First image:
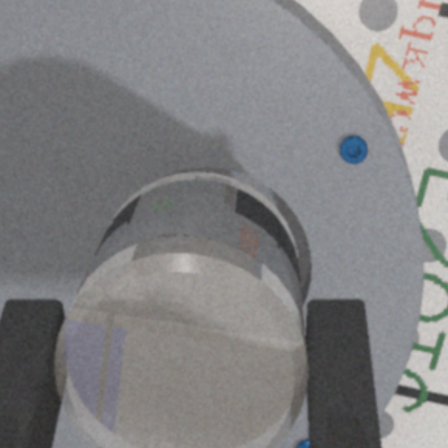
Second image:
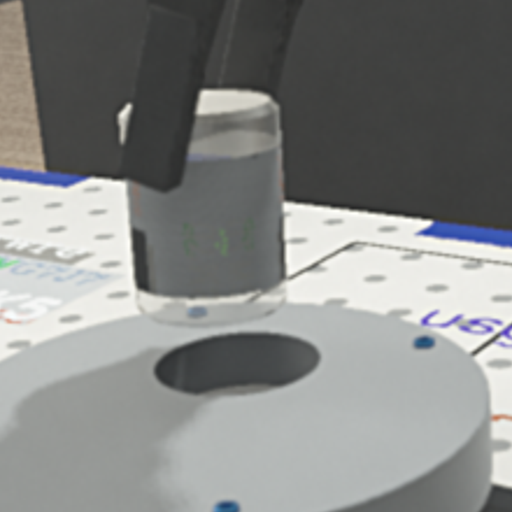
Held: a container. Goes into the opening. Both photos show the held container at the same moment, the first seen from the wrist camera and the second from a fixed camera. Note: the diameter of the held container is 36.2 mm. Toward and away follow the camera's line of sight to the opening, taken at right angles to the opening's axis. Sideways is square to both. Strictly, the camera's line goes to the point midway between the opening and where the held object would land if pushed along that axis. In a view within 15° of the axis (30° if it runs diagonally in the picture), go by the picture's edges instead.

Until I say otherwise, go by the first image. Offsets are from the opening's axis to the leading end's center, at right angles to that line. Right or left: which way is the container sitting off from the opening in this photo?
left

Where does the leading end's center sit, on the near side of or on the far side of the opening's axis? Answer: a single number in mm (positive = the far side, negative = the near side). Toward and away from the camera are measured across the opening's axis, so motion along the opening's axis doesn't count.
-4.7

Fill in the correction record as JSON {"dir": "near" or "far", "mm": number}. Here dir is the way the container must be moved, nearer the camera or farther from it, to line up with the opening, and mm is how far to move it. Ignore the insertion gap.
{"dir": "far", "mm": 4.7}

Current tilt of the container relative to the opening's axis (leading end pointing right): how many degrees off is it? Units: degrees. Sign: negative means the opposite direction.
-4

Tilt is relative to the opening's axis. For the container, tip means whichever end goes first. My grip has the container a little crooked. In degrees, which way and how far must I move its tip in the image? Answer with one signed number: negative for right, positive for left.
-4°

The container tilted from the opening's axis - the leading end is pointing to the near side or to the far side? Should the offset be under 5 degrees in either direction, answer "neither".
neither

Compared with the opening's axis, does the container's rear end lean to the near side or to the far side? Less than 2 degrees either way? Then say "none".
none

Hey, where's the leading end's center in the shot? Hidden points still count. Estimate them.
(200, 265)

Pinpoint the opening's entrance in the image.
(210, 267)

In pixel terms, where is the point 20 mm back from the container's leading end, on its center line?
(193, 305)

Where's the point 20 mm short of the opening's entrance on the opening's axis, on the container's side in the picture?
(197, 303)

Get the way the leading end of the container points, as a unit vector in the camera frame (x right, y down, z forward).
[0.00, -0.40, 0.92]

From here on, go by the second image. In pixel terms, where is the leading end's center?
(212, 307)

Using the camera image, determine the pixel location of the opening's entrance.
(237, 362)

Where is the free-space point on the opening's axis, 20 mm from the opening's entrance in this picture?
(229, 284)

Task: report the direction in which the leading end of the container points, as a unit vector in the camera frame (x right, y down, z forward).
[0.04, 0.95, 0.32]

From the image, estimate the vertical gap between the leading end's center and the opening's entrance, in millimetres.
13.8 mm

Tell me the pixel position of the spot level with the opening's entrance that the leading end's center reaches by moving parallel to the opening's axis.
(218, 360)

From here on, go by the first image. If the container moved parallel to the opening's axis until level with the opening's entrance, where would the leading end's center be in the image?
(209, 242)

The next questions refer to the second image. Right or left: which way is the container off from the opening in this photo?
It's off to the left.

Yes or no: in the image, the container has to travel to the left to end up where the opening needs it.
No
